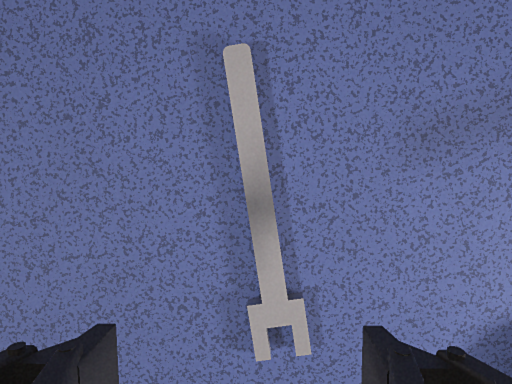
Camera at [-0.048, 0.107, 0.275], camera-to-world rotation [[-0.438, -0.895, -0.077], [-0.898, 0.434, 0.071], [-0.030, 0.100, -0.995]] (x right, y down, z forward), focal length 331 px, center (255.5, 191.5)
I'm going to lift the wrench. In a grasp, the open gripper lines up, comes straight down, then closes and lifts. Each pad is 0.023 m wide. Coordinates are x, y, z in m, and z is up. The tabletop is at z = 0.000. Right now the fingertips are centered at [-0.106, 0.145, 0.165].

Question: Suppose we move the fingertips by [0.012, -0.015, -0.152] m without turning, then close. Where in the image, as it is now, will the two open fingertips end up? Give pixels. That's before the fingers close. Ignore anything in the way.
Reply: [211, 223] and [318, 223]

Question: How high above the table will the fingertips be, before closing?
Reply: 0.013 m

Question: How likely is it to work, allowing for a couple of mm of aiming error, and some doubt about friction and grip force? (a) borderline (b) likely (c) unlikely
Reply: a

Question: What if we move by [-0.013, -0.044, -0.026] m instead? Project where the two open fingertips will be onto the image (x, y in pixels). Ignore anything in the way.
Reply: [248, 303] and [453, 305]

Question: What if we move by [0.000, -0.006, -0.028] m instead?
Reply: [158, 311] and [356, 313]

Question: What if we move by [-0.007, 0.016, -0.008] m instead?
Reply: [100, 373] and [325, 376]

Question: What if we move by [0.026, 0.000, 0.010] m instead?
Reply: [64, 302] and [335, 303]
